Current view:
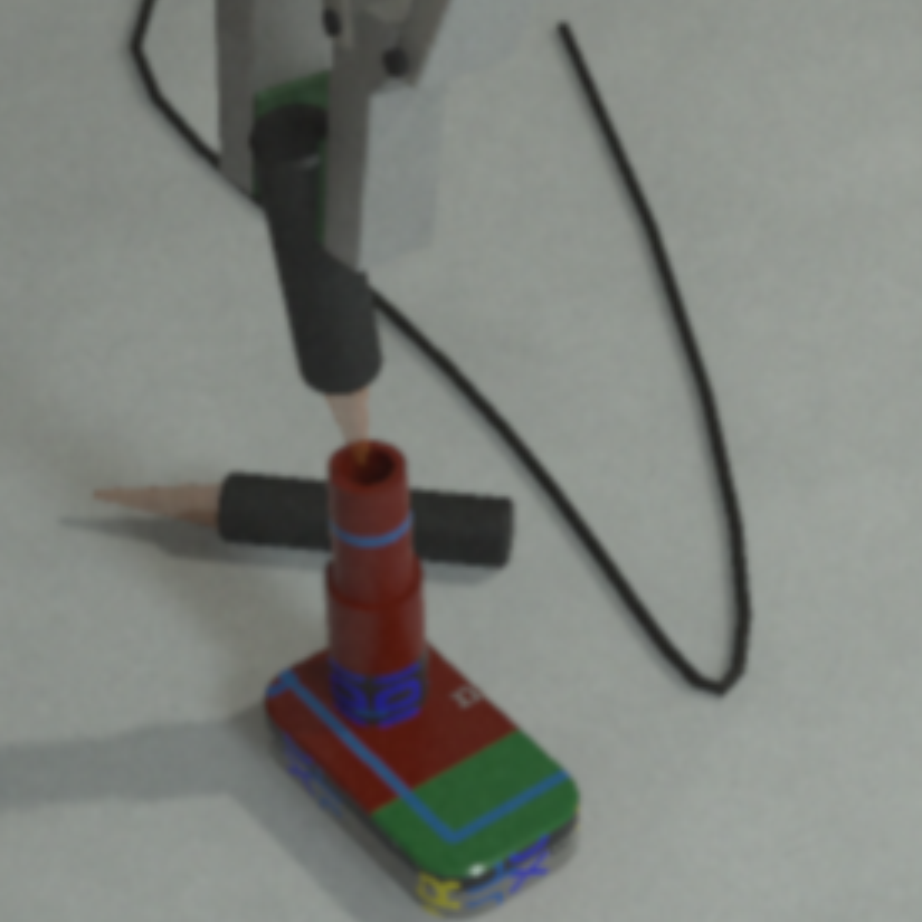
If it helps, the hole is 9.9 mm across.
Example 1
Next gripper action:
Tilt the held nozzle's top 5 degrees to the right and 9 degrees further from the camera, pivoting on its leading end. Move the held nozzle 1.1 mm to the right. Then slide it straight in.
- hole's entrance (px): [367, 466]
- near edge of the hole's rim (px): [368, 485]
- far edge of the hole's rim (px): [366, 447]
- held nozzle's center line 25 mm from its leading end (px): [342, 370]
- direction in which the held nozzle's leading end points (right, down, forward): [0.04, 0.58, 0.81]
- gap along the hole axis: 1.6 mm
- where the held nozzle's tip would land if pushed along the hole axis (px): [361, 467]
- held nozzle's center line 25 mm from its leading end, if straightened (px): [354, 353]
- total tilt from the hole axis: 10 degrees
